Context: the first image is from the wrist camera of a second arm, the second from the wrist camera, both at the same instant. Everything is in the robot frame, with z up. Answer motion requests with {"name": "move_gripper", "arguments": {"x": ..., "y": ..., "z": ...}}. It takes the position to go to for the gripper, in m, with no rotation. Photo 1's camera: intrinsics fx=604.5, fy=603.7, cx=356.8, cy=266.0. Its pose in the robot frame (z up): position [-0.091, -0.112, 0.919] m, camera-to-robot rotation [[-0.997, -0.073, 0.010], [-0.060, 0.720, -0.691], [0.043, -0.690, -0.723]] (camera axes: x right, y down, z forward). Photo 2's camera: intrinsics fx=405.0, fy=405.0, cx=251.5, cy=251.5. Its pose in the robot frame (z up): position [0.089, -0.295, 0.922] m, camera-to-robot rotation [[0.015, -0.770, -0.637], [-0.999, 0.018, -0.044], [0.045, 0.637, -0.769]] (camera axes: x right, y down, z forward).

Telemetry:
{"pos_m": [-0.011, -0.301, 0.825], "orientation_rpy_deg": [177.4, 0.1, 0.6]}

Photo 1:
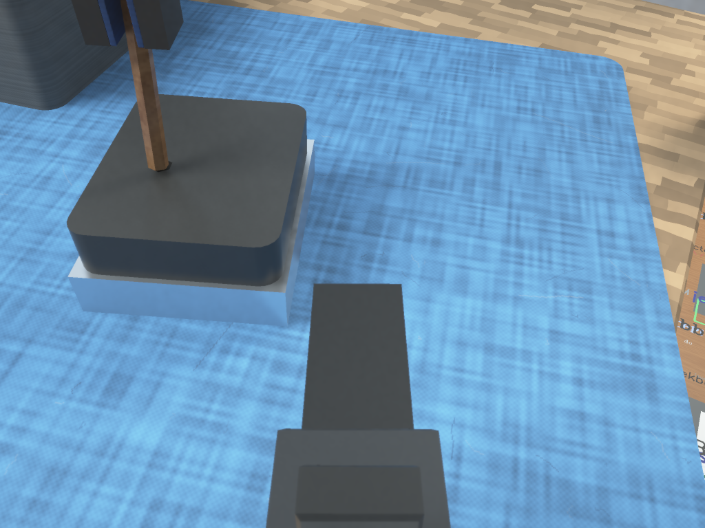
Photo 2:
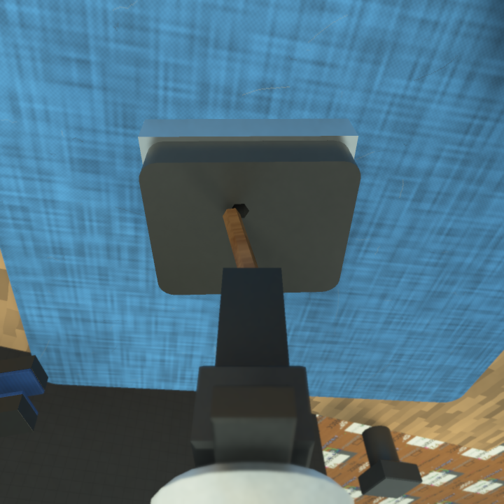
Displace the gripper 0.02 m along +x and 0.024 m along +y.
{"name": "move_gripper", "arguments": {"x": 0.009, "y": -0.277, "z": 0.825}}
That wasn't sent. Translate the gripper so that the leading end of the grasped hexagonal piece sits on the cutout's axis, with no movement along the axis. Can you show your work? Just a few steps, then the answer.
Now at [-0.011, -0.301, 0.825]
Move by [0.000, -0.004, 0.000]
x: -0.011 + 0.000 = -0.011
y: -0.301 - 0.004 = -0.305
z: 0.825 + 0.000 = 0.825
Answer: {"name": "move_gripper", "arguments": {"x": -0.011, "y": -0.305, "z": 0.825}}
